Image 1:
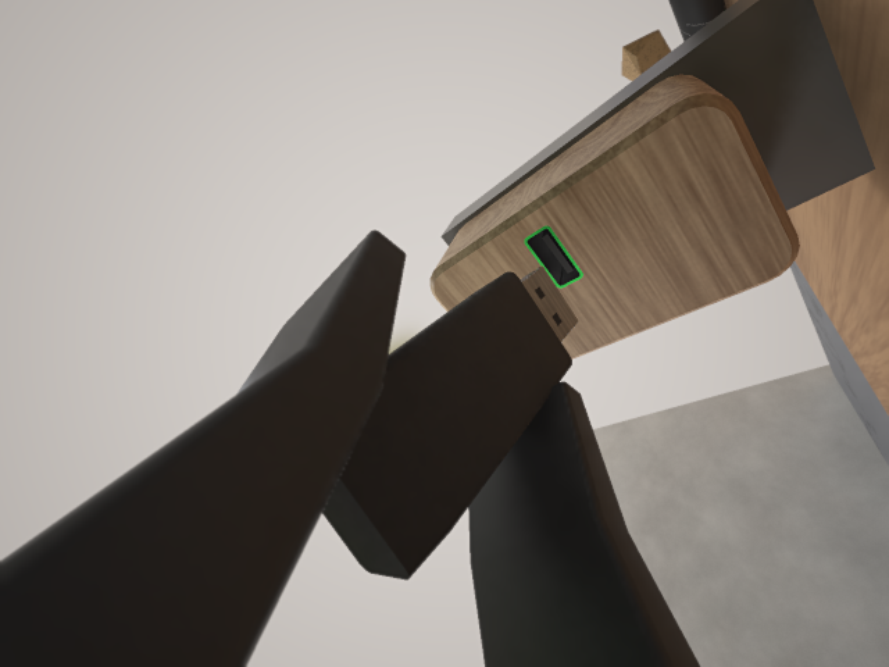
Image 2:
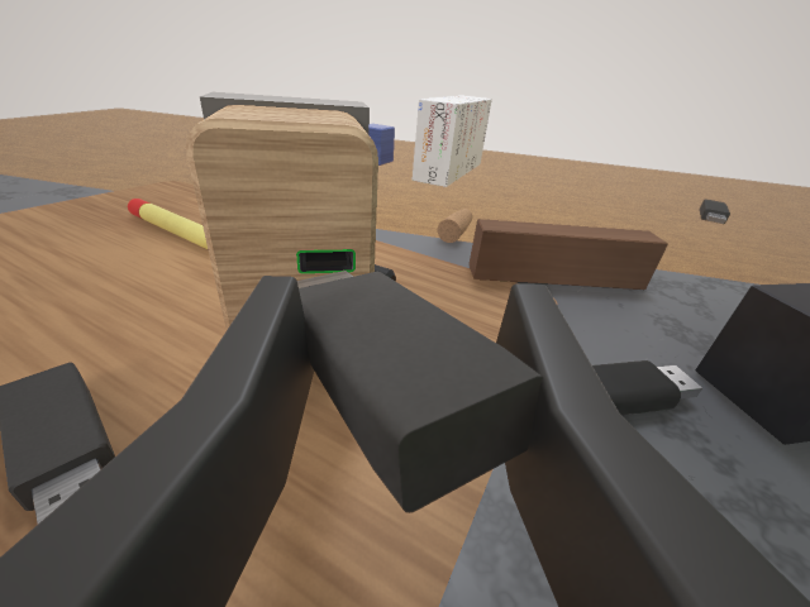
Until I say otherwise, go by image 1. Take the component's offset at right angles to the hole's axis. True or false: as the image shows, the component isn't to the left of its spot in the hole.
True
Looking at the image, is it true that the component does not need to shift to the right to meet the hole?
Yes
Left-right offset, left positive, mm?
-0.9 mm
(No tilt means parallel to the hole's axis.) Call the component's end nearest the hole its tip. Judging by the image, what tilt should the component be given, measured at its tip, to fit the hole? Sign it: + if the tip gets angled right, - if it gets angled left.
-19°
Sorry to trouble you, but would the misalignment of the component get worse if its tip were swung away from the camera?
Yes
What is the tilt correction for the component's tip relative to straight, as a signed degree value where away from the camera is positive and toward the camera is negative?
-5°
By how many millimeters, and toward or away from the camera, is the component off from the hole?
1.7 mm away from the camera.
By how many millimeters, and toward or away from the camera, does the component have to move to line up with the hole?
1.7 mm toward the camera.
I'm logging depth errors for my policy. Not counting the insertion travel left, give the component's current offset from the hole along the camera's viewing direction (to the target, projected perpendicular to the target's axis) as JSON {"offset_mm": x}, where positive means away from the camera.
{"offset_mm": 1.7}
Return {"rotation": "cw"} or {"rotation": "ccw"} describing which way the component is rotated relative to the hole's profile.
{"rotation": "ccw"}
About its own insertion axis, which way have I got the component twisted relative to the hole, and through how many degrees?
Counterclockwise, through 4 degrees.
